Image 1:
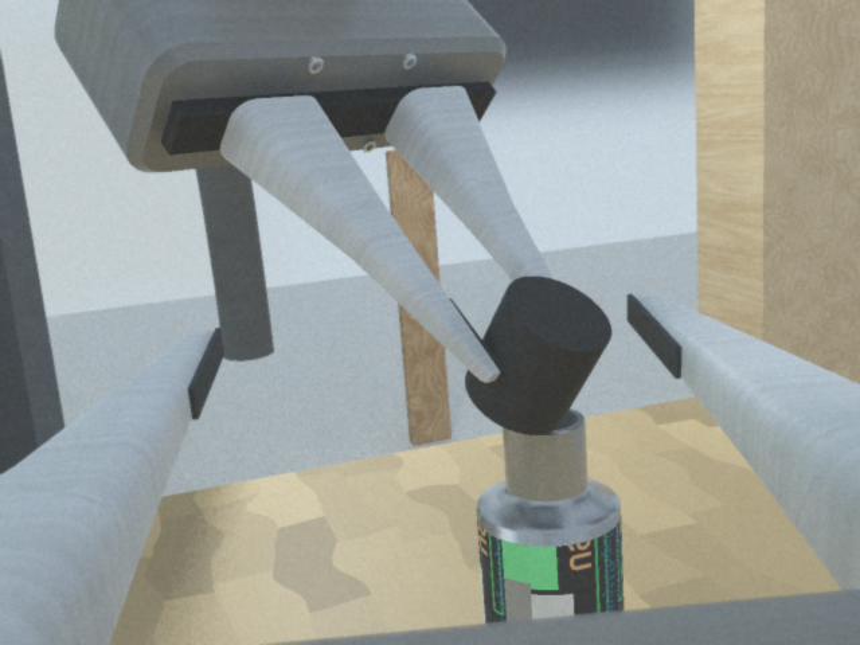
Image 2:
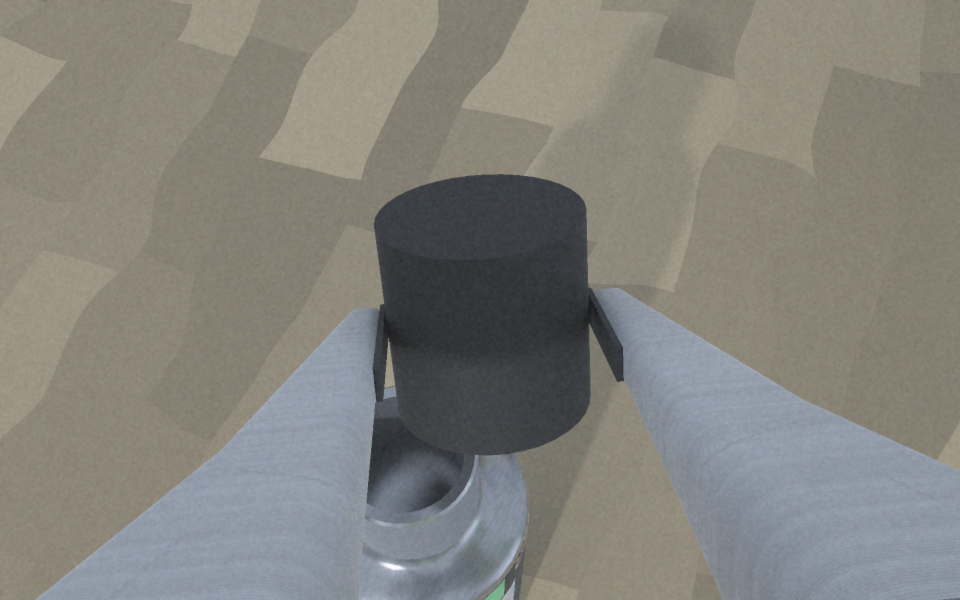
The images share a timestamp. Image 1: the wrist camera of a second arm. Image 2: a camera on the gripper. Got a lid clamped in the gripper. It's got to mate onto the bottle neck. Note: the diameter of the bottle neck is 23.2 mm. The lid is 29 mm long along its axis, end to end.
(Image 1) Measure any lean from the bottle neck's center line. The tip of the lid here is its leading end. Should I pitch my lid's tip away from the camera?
No.

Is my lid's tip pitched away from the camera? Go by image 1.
Yes.

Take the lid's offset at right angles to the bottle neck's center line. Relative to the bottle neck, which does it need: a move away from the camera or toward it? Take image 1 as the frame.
away

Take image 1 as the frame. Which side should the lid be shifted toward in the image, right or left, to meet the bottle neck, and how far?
Right, 7.4 mm
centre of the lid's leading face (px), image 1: (514, 395)
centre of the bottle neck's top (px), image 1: (543, 419)
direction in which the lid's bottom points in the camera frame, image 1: [-0.32, 0.75, 0.58]
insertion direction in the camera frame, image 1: [0.08, 0.97, 0.22]
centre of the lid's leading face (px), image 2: (494, 398)
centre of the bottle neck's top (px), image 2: (403, 452)
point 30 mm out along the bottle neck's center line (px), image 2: (384, 372)
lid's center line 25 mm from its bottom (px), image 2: (482, 242)
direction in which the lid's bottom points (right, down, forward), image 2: [0.07, 0.88, 0.47]
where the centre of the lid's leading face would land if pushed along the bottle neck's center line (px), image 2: (493, 426)
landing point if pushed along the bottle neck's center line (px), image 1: (516, 436)
